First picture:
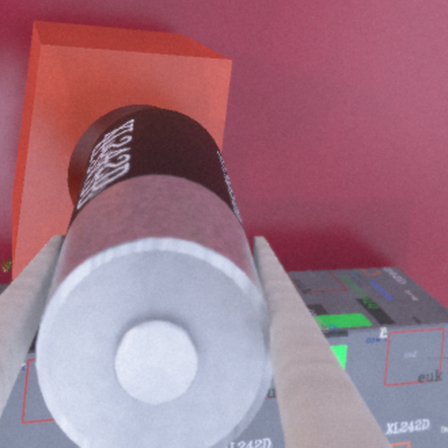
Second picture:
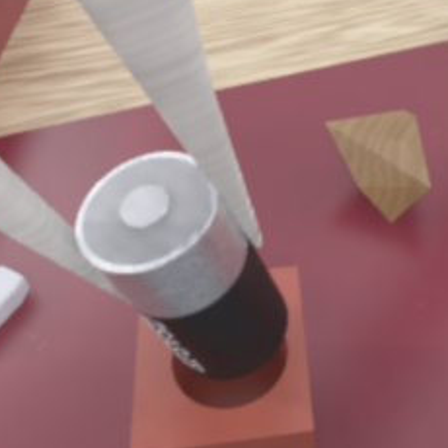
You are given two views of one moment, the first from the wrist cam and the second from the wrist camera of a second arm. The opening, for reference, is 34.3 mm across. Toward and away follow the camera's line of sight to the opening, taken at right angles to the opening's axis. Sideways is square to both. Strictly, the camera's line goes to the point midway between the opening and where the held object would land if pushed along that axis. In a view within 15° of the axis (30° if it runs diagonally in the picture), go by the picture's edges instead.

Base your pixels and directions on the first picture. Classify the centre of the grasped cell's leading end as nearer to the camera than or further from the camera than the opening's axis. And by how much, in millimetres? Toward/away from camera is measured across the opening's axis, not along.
nearer, 1.0 mm
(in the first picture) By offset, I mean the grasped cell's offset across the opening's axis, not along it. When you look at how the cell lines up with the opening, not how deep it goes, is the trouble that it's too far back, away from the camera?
No
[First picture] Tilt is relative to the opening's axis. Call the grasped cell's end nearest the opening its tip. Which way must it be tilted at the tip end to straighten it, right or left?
left
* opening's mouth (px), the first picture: (135, 171)
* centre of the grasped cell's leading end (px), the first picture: (155, 176)
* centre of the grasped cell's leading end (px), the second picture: (233, 326)
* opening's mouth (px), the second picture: (230, 355)
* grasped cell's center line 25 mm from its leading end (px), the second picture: (203, 285)
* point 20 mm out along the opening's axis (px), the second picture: (222, 319)
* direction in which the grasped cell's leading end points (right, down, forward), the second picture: [0.14, 0.58, 0.80]
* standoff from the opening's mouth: 11.1 mm
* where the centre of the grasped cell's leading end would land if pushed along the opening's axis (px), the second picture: (237, 345)
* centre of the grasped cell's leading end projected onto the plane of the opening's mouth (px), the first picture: (145, 160)
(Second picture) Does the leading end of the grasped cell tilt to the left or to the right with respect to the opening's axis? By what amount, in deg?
right, 13 degrees
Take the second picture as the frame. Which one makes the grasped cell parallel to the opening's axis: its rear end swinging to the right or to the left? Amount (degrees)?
right, 13 degrees
